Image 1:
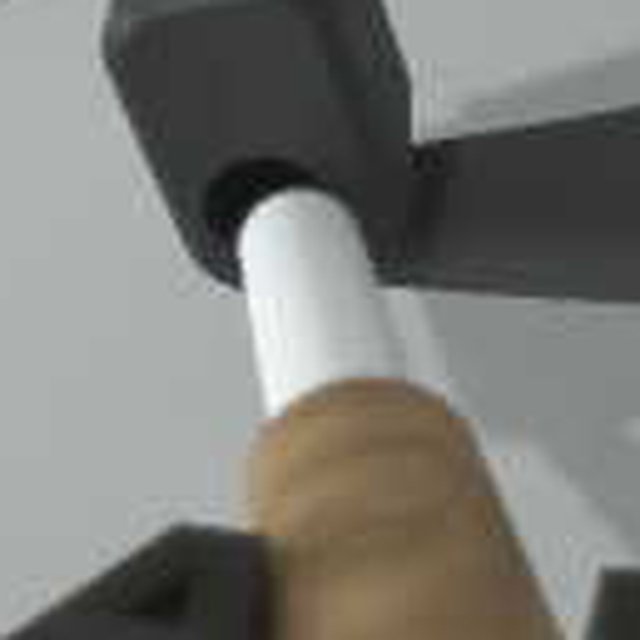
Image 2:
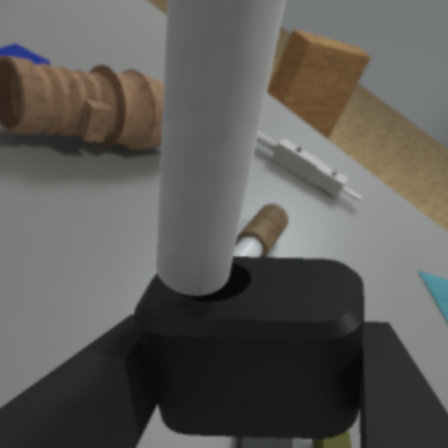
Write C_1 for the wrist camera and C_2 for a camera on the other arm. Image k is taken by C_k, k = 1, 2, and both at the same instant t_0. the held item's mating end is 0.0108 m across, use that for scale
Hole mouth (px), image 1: [267, 209]
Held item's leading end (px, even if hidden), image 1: [299, 242]
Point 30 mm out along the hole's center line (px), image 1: [239, 434]
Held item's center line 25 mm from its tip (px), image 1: [326, 342]
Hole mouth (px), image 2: [213, 280]
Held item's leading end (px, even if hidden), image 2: [193, 272]
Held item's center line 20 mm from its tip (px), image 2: [206, 168]
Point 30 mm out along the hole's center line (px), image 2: [183, 83]
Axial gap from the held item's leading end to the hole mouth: 3 mm
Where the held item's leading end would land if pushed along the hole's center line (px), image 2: [195, 288]
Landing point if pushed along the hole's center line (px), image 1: [301, 222]
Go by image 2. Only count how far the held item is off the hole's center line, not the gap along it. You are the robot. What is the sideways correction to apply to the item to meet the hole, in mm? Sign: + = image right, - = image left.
+3 mm
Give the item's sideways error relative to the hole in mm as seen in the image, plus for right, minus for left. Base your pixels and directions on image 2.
-3 mm
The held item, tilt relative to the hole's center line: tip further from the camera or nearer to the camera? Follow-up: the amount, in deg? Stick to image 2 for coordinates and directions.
19° further
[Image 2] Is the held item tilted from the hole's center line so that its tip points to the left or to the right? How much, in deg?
11° left
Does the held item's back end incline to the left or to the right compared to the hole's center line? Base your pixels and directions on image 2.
Right
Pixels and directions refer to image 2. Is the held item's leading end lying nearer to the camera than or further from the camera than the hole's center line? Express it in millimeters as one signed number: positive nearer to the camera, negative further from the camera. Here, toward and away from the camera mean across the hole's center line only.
2
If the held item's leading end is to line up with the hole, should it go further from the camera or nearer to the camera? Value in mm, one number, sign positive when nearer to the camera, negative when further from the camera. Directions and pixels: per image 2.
-2
